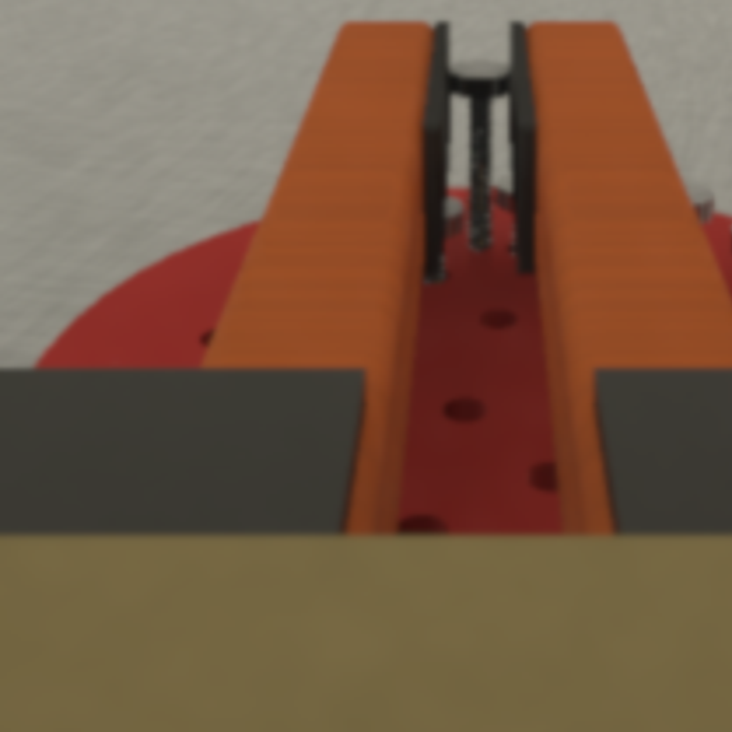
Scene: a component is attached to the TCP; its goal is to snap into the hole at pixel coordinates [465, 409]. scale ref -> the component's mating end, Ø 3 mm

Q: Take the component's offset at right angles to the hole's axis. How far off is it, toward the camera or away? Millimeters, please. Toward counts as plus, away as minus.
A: -35 mm

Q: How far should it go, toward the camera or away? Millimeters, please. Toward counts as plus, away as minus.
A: +35 mm

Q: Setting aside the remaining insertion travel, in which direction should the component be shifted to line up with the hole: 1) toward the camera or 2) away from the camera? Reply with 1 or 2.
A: 1

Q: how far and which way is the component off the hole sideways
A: 2 mm right
